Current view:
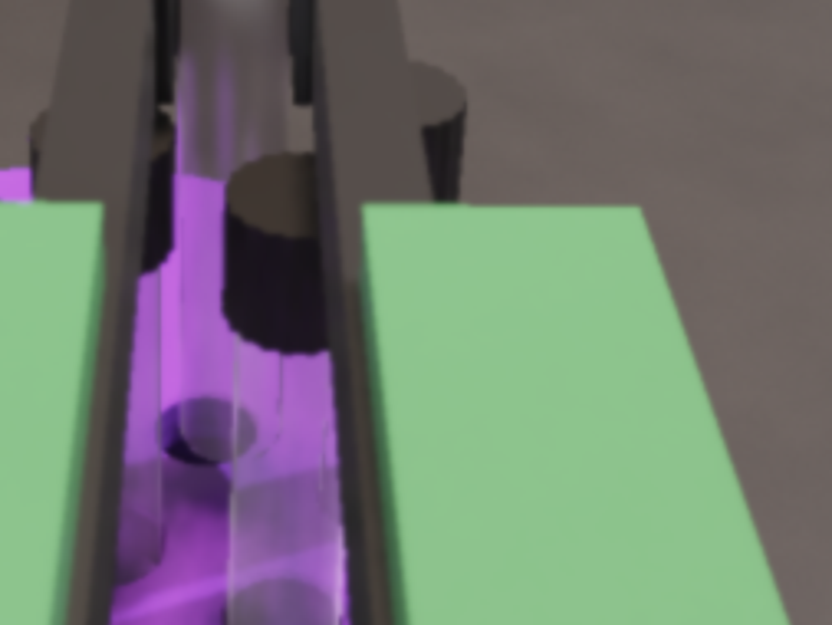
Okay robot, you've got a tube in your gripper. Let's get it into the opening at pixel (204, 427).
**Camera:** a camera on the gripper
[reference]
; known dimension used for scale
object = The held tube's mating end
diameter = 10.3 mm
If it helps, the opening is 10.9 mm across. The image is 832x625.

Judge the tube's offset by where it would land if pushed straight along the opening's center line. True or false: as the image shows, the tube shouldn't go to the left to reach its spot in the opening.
False

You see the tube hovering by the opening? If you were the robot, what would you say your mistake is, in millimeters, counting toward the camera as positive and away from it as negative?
+7 mm

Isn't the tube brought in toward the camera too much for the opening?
Yes

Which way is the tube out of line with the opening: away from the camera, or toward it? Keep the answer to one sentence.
It is out of line toward the camera.
